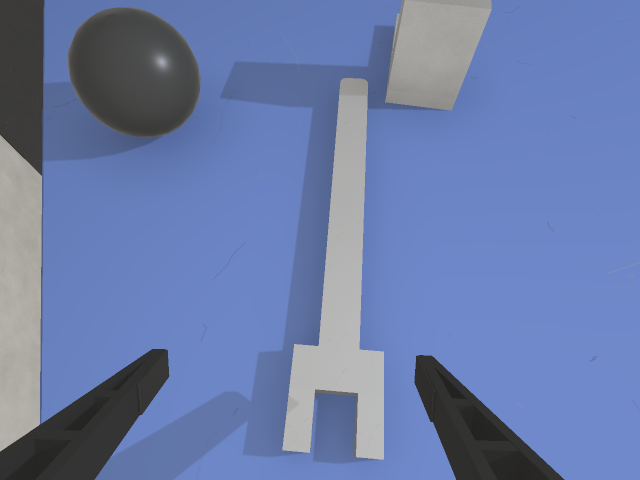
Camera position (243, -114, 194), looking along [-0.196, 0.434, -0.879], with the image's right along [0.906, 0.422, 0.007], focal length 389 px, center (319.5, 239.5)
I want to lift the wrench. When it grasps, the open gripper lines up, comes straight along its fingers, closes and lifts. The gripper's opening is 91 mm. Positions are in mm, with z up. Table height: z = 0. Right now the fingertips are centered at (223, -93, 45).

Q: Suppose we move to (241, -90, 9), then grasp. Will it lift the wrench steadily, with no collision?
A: No.
